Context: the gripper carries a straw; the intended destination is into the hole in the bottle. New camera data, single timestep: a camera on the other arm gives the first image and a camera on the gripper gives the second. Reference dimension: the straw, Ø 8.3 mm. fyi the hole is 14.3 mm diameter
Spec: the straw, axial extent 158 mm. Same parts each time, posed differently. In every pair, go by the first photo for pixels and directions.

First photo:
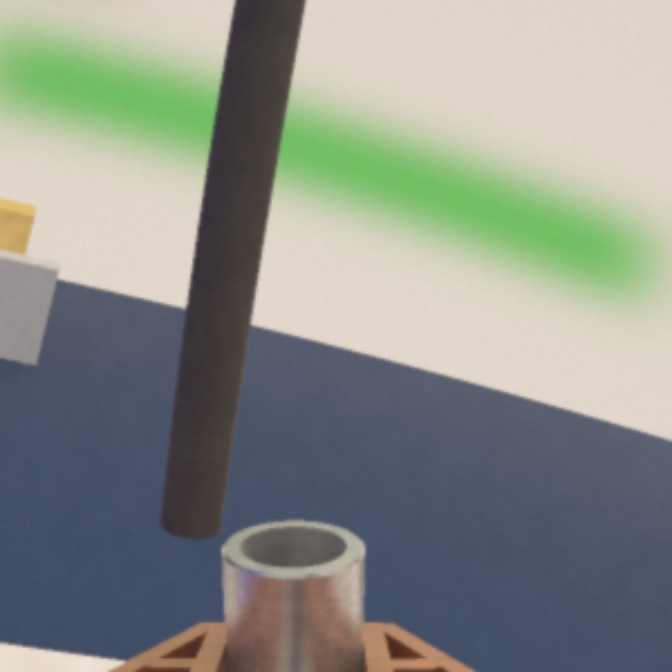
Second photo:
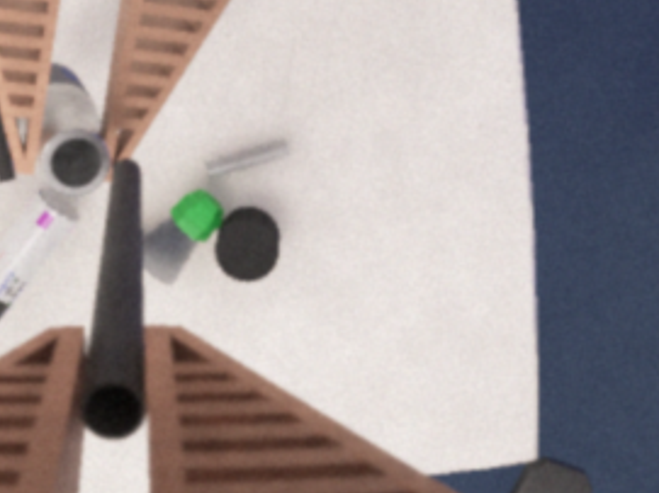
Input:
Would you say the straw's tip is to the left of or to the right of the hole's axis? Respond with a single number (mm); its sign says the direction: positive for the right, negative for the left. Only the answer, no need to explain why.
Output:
-14

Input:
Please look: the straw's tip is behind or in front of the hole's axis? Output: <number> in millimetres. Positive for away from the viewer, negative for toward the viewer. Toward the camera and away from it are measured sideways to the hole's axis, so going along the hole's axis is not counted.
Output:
2

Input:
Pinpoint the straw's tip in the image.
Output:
(189, 525)

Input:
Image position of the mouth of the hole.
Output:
(293, 546)

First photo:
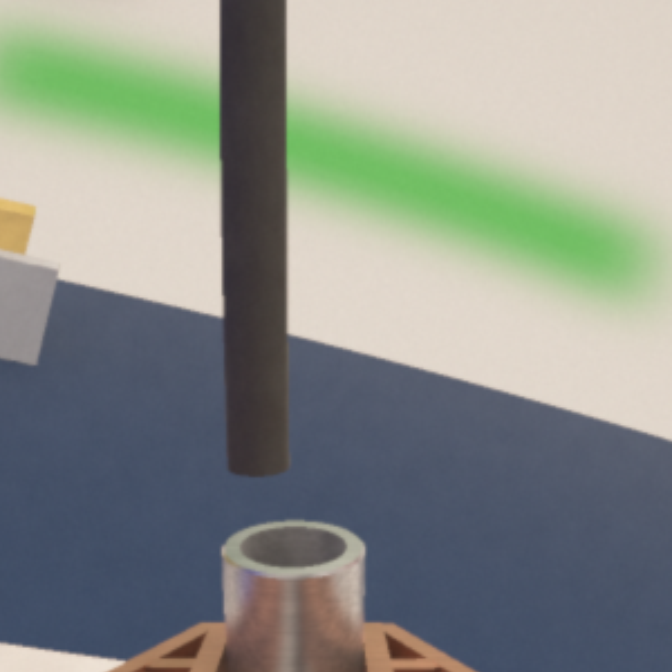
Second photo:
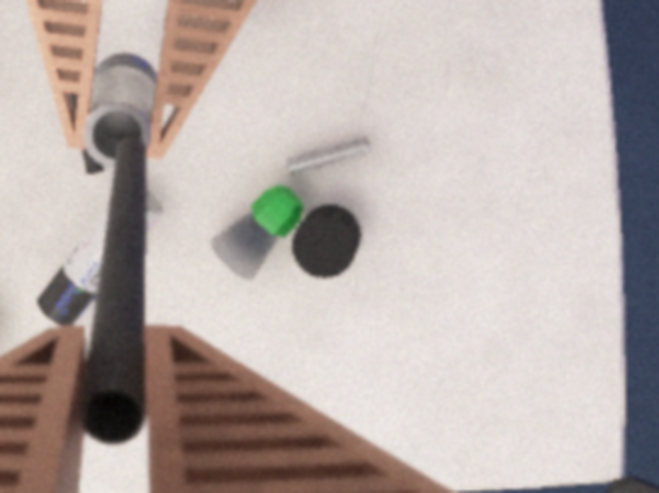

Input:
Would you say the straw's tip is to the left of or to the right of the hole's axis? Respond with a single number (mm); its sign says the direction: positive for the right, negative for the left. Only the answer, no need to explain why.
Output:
-4

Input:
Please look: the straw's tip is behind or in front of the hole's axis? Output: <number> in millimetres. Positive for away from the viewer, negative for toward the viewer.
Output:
2

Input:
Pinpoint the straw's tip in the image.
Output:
(258, 466)

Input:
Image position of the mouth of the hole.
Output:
(293, 546)

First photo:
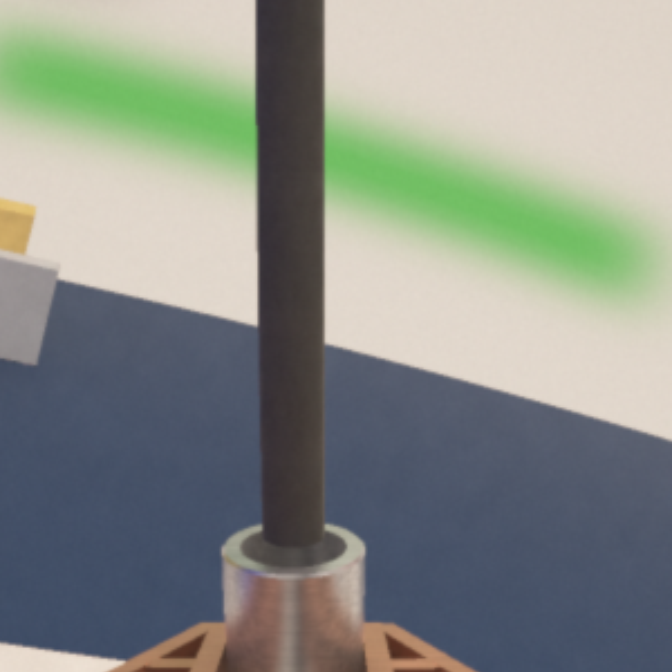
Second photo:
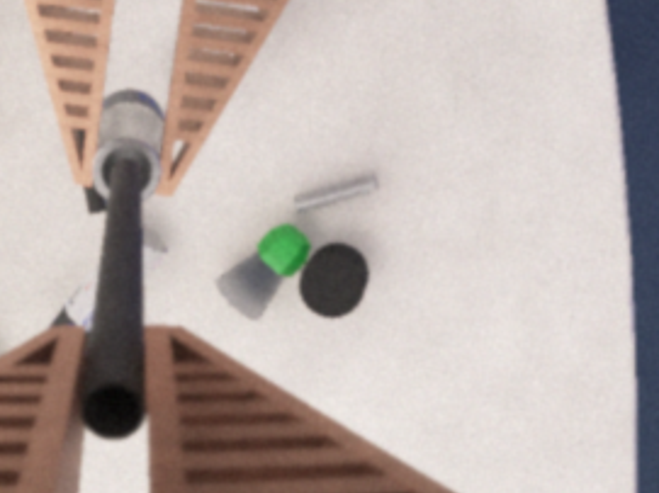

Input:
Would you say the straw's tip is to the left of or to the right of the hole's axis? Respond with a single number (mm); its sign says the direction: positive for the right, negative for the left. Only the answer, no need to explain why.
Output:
0

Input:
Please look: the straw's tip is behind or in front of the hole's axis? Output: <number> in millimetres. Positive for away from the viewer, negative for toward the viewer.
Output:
0

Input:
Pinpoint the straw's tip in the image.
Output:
(293, 535)

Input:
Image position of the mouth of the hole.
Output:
(293, 546)

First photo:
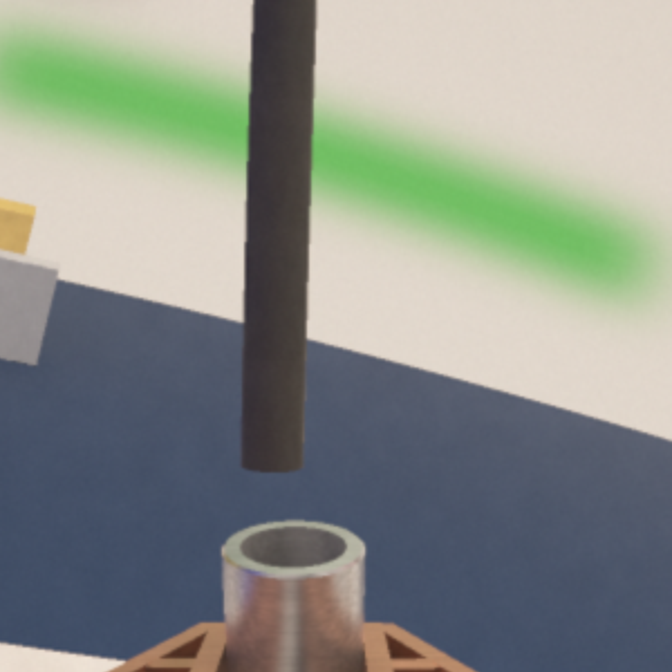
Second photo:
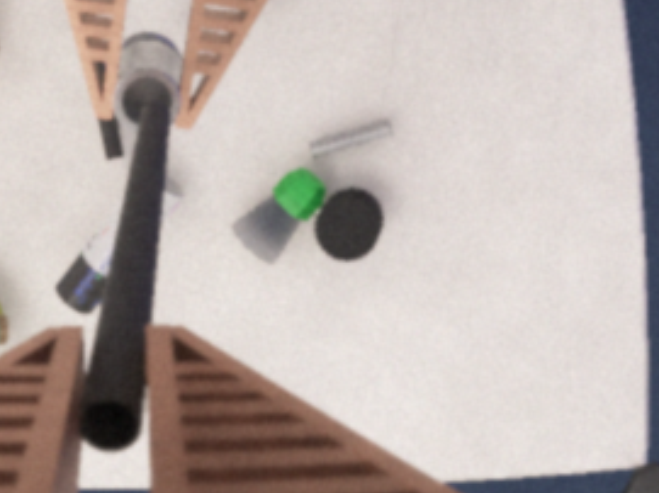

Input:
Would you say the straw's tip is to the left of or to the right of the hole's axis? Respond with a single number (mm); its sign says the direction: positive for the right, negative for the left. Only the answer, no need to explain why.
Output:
-3

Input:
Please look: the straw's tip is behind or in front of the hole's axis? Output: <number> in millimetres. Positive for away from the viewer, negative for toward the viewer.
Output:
2

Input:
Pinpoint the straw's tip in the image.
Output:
(272, 465)

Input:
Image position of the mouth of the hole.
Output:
(293, 546)

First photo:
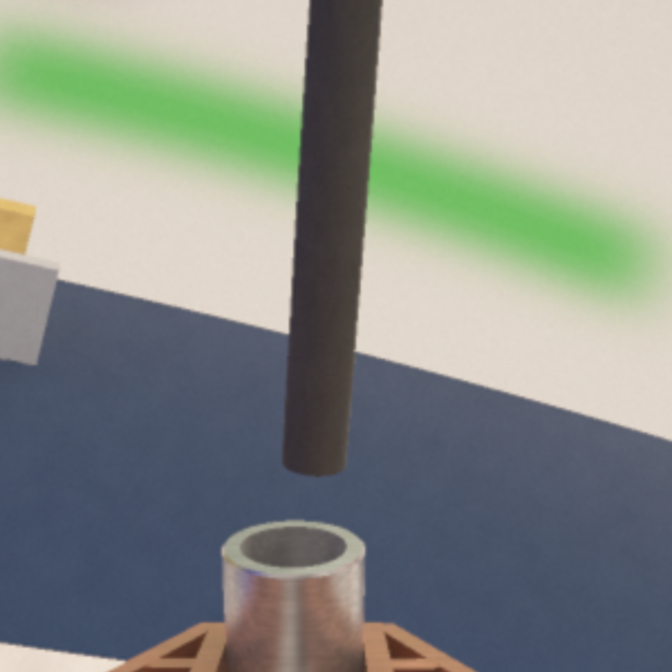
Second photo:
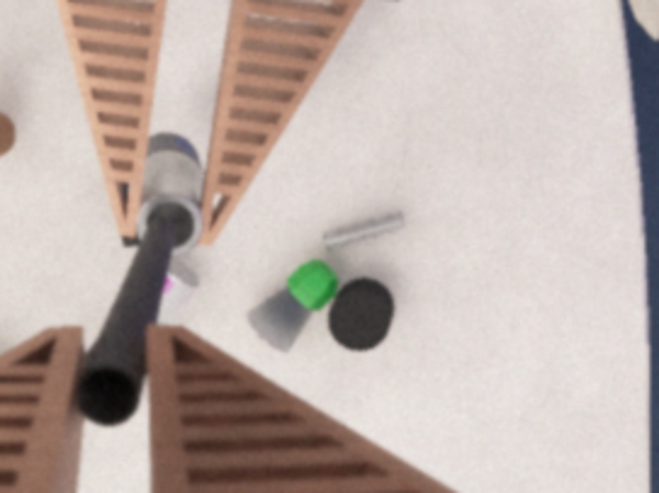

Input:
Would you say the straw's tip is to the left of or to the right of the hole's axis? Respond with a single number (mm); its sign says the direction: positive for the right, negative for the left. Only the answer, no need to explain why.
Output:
3

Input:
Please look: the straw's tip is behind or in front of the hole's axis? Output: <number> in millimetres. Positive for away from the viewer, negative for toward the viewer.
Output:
-1

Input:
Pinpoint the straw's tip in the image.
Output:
(313, 463)

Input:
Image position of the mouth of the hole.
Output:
(293, 546)
